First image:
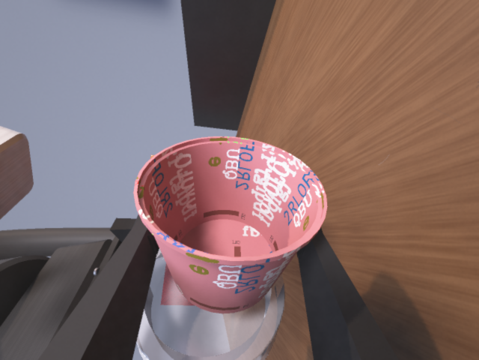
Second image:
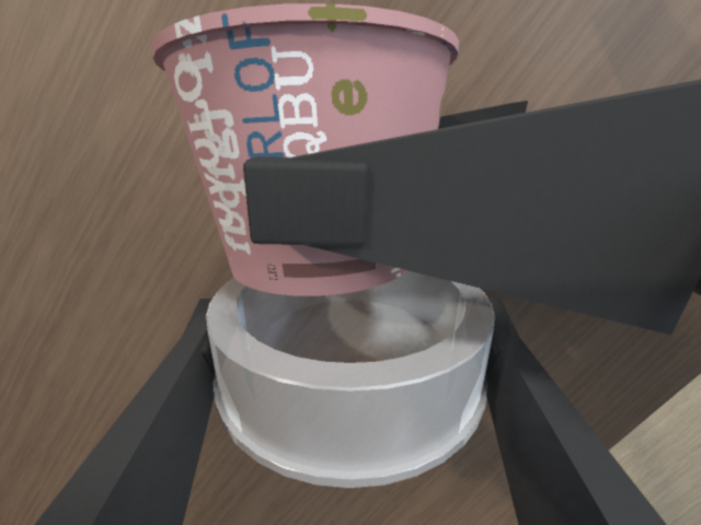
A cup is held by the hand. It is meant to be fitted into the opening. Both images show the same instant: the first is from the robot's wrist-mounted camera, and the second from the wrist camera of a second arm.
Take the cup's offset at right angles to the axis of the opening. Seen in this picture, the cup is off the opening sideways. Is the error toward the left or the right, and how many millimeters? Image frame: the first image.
Toward the right, 7.6 mm

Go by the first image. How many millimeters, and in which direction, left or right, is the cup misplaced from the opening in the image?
7.6 mm, right

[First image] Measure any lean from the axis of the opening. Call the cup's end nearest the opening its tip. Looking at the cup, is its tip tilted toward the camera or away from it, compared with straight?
toward

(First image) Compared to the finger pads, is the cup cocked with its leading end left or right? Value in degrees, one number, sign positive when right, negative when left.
-3.0

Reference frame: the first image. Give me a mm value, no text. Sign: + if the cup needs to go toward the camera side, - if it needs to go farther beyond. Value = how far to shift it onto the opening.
7.3

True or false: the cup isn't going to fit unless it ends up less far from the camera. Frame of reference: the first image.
True
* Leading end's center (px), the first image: [225, 257]
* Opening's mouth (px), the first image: [209, 279]
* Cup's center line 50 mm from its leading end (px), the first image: [233, 180]
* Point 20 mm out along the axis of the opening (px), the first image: [209, 257]
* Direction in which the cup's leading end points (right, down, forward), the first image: [-0.10, 0.79, 0.60]
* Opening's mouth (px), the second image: [350, 290]
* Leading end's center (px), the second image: [324, 256]
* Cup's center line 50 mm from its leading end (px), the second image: [311, 64]
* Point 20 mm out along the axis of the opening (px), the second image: [350, 222]
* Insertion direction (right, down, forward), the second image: [0.00, 0.93, 0.37]
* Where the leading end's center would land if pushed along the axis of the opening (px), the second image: [325, 280]
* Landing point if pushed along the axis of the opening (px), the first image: [224, 265]

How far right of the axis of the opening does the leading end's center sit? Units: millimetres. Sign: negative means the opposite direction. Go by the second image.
-7.4
